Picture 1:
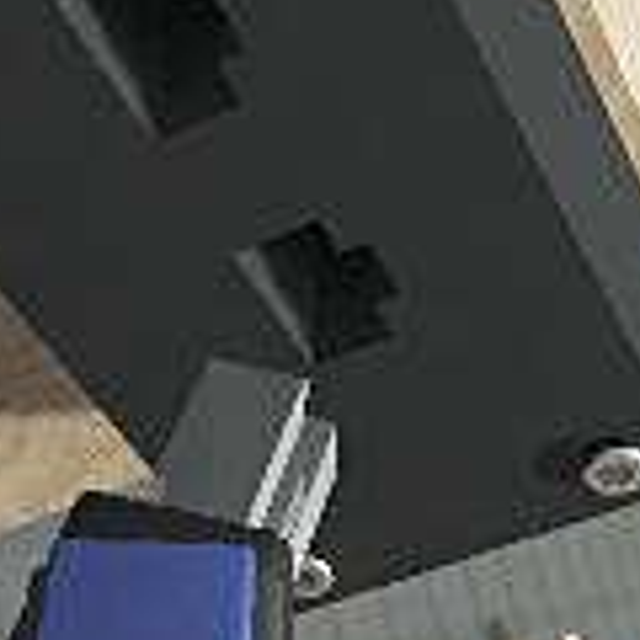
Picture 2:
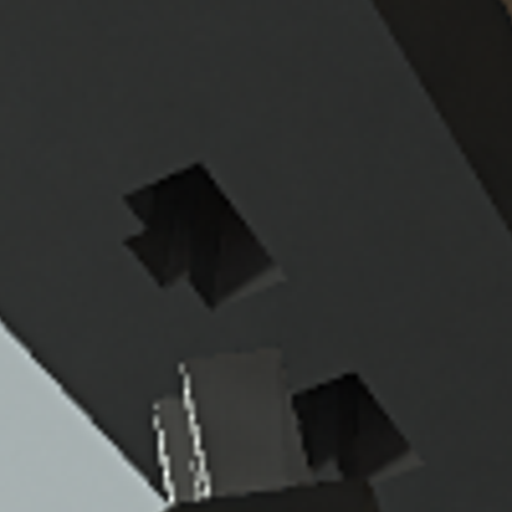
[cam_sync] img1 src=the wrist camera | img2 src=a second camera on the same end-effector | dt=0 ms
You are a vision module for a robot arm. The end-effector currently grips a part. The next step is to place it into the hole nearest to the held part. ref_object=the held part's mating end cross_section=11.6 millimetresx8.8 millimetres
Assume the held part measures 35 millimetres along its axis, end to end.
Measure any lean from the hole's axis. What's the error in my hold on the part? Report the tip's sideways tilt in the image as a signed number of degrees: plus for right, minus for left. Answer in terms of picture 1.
14°

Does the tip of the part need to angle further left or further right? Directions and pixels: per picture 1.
Further left

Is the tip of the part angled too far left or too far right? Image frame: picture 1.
Too far right

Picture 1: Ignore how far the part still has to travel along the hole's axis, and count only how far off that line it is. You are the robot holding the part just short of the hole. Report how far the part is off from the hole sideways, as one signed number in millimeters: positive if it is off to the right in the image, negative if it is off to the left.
-3 mm

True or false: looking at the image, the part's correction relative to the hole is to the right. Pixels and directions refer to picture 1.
True

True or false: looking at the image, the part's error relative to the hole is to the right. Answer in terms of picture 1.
False

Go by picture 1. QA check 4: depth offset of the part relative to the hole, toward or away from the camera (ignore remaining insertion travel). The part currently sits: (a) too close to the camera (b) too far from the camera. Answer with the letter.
a

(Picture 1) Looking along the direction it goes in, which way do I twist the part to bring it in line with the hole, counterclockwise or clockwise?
Twist it 30° counterclockwise.

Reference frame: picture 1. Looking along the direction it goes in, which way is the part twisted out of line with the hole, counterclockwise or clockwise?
It's twisted 30° clockwise out of line.

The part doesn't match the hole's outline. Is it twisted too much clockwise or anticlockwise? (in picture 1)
clockwise
